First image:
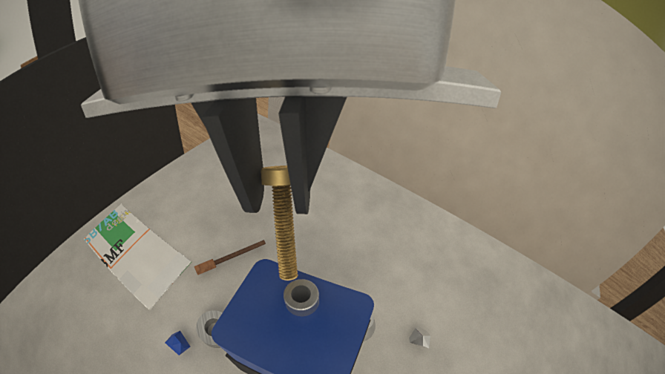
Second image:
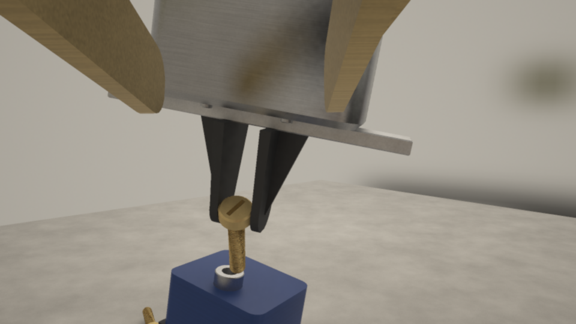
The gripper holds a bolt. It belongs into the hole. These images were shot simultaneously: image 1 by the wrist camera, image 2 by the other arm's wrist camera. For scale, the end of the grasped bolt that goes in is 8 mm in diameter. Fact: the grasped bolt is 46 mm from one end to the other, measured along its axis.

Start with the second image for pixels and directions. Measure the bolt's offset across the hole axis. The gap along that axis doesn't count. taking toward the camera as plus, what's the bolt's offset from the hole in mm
+6.4 mm
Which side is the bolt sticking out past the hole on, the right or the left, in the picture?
right
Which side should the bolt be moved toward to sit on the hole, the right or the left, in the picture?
left
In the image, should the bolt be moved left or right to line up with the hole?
Left
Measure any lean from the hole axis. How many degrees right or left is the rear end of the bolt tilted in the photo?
6° left.
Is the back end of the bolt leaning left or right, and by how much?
Left, 6°
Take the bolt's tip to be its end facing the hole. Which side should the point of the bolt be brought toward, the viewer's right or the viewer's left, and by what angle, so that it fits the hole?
The viewer's left, 6°
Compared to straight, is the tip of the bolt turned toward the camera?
No
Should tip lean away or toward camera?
toward
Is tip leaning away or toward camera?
away
